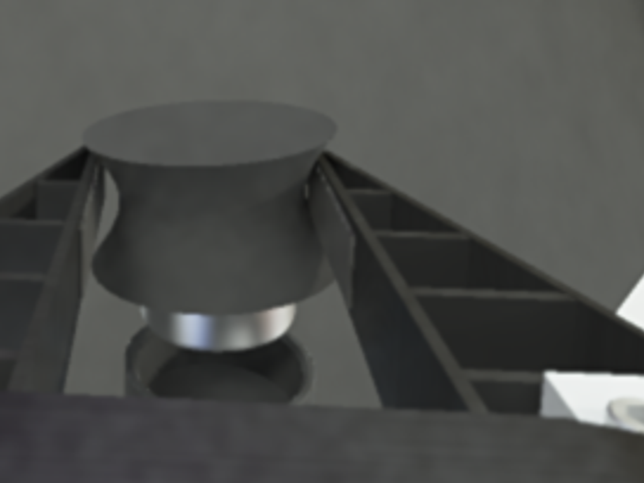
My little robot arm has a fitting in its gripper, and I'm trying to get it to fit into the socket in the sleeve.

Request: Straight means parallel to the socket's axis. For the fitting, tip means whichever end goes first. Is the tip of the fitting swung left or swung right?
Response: It's swung right.
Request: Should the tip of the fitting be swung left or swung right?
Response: It should be swung left.
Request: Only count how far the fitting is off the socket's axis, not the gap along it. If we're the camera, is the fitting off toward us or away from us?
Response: away from us
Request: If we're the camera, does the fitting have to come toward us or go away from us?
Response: toward us
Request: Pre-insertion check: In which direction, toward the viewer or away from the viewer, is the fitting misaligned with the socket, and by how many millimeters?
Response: Away from the viewer, 3 mm
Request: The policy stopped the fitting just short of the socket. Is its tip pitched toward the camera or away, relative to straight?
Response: Its tip is pitched toward the camera.
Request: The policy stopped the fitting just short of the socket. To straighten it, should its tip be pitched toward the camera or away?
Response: Its tip should be pitched away from the camera.
